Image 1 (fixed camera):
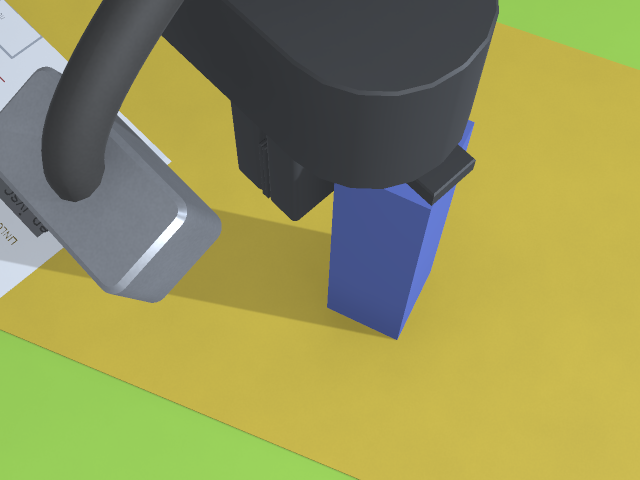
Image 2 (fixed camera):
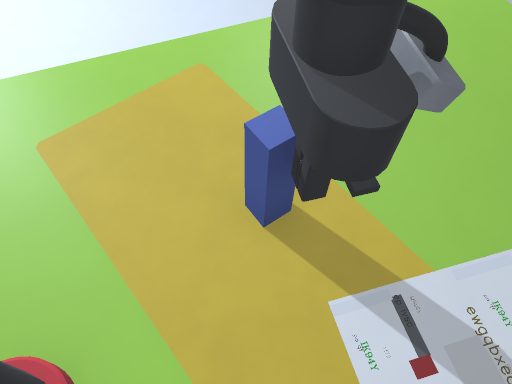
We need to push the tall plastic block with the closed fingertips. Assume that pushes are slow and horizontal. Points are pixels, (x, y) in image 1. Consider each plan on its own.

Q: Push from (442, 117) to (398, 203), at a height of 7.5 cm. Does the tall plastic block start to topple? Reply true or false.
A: true

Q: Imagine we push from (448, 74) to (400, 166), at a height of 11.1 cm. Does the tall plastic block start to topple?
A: Yes
